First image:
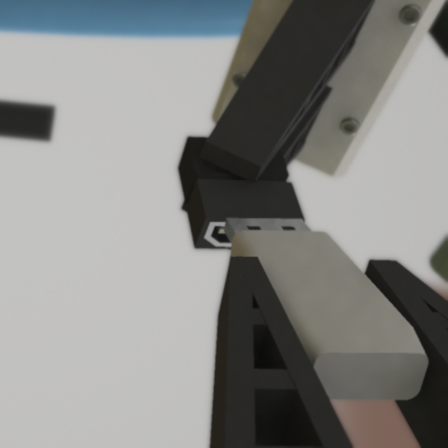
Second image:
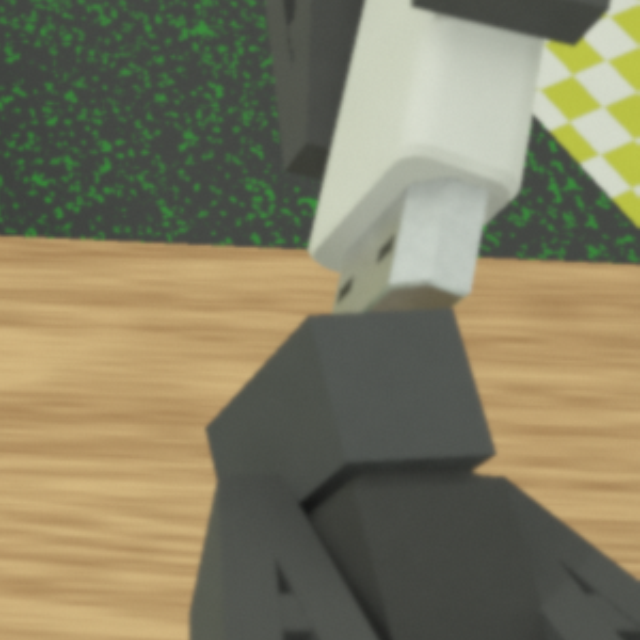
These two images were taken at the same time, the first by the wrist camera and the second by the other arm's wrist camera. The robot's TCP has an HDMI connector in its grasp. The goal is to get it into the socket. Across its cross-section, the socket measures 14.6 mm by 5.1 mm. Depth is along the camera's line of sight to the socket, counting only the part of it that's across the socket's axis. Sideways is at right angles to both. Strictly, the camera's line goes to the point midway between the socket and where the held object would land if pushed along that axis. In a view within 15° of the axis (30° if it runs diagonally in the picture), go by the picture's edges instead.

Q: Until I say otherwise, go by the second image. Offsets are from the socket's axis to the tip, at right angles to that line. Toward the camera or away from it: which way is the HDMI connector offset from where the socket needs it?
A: Away

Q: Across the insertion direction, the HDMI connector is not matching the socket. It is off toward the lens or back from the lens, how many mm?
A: Back from the lens, 2.4 mm.

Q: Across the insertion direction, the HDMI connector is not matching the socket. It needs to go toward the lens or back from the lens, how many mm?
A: Toward the lens, 2.4 mm.

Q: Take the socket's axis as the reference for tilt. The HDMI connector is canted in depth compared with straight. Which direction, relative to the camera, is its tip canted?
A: Toward the camera

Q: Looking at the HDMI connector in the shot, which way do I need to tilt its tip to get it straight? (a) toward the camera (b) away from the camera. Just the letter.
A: b

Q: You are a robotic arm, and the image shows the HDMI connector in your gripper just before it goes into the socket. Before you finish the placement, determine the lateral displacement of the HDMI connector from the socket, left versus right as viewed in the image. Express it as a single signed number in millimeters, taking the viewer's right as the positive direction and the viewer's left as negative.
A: +4.8 mm

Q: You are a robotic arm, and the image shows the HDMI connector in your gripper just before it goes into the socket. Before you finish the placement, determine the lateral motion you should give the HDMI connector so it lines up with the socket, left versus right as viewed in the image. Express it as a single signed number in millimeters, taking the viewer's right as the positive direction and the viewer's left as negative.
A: -4.8 mm

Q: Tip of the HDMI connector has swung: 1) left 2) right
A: 1

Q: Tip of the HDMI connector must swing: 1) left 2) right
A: 2
